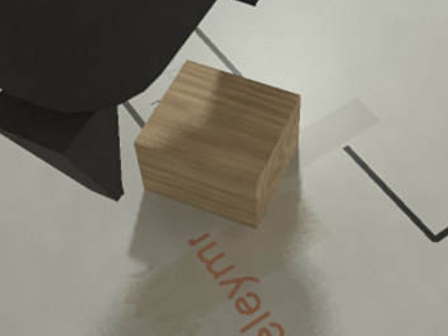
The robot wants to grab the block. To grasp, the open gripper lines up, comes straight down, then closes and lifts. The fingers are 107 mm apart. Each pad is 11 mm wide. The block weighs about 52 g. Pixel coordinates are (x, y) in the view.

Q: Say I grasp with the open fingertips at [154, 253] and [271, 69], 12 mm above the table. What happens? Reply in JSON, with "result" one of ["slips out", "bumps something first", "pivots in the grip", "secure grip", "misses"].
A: {"result": "secure grip"}
